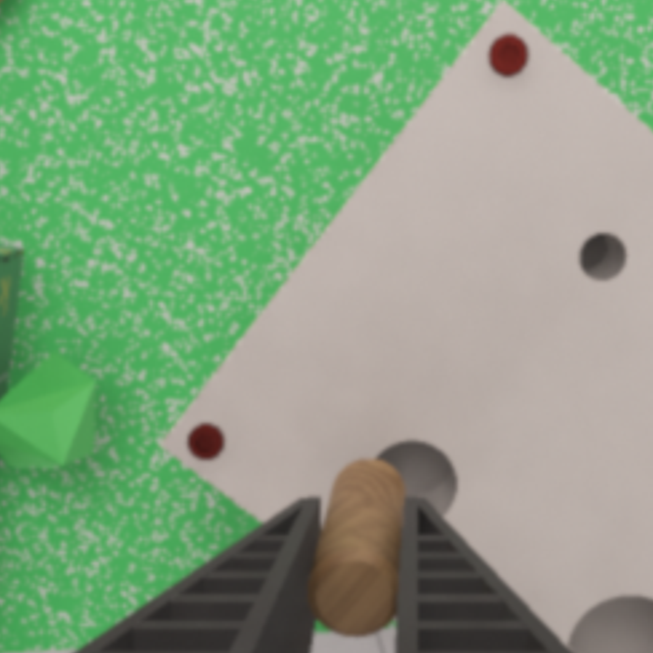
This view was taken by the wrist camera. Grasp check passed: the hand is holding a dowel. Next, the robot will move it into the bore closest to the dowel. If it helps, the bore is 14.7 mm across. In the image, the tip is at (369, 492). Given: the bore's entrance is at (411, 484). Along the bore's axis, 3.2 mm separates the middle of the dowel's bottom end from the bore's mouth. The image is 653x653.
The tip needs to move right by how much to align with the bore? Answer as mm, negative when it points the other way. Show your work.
Tip at (369, 492), bore at (411, 484)
Gap along the axis ≈ 3.2 mm
Pushed straight in, it lands at (369, 486)
Its miss has a component of 41.8 px left
Scale that way ≈ 6.21 px/mm
Offset = 41.8 / 6.21 = 6.7 mm
Final answer: 6.7
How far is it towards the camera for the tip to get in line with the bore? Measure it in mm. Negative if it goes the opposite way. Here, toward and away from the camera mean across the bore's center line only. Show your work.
Tip at (369, 492), bore at (411, 484)
Gap along the axis ≈ 3.2 mm
Pushed straight in, it lands at (369, 486)
Its miss has a component of 5.1 px away from the camera
Scale that way ≈ 5.98 px/mm
Offset = 5.1 / 5.98 = 0.9 mm
Final answer: 0.9
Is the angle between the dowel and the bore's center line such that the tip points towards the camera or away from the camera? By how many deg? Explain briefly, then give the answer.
If it were straight, the dowel would be seen about 16° from end-on
It's seen about 16° from end-on
Its back end leans 16 - 16 = 0°
Final answer: 0°
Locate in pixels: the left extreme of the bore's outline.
(366, 481)
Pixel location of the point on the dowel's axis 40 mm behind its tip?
(356, 581)
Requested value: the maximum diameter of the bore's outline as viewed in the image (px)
91 px
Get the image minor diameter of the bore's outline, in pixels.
87 px
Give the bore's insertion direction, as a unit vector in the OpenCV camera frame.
[0.00, -0.27, 0.96]
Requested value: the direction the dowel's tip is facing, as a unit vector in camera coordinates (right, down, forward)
[0.00, -0.27, 0.96]
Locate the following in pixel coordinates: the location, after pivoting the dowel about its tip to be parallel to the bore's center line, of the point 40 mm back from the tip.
(356, 579)
